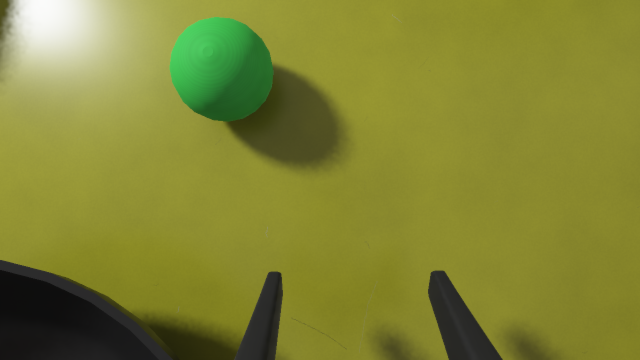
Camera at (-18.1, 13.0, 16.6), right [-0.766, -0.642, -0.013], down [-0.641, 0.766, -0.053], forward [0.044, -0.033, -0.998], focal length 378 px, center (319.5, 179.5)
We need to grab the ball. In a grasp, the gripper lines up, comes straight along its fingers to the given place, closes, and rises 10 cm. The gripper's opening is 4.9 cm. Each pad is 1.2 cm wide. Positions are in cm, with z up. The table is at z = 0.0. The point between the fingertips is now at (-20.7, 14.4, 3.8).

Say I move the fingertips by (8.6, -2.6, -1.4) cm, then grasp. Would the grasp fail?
No.
